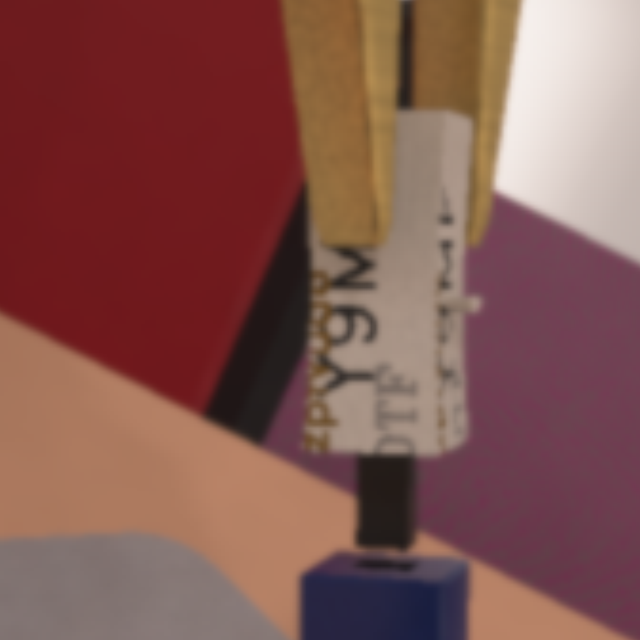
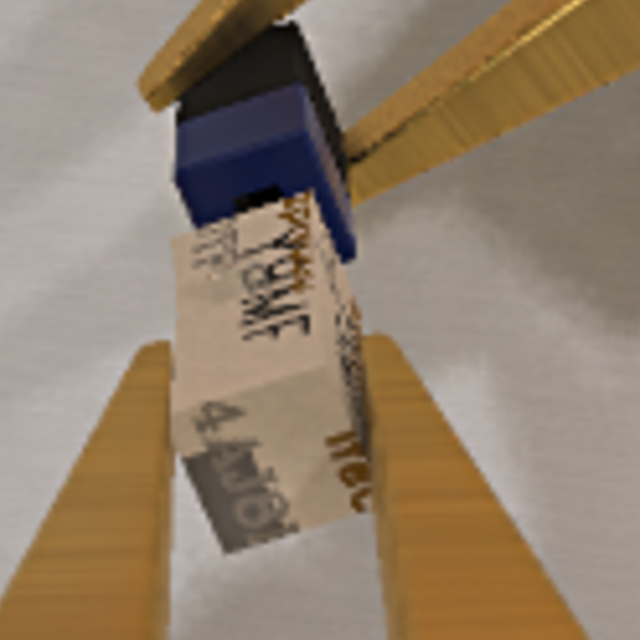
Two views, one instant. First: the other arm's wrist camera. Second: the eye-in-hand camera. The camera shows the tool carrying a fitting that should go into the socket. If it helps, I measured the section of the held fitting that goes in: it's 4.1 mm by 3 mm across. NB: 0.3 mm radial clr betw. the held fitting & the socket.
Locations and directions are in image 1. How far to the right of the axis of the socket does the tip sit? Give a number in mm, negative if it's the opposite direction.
0.0
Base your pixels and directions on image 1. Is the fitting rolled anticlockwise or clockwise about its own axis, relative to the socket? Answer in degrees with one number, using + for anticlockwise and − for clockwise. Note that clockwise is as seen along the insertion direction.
0
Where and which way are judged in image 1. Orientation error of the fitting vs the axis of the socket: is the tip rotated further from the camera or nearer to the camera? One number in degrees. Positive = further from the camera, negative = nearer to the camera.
0
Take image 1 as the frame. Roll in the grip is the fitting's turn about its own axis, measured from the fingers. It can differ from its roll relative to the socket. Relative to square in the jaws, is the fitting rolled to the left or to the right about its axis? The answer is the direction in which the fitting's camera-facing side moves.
Right
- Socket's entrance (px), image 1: (386, 565)
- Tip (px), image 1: (386, 547)
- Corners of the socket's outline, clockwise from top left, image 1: (350, 567), (362, 559), (421, 562), (410, 571)
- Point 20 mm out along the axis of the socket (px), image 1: (389, 301)
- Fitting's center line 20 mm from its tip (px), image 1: (389, 283)
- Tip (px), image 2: (264, 227)
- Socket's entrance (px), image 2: (266, 218)
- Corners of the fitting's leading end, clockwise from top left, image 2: (234, 210), (274, 196), (294, 245), (255, 258)
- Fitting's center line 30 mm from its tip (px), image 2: (273, 445)
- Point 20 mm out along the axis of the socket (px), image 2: (271, 351)
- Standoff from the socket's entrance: 1.4 mm
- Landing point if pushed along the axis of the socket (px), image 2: (264, 219)
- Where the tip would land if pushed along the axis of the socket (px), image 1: (385, 564)
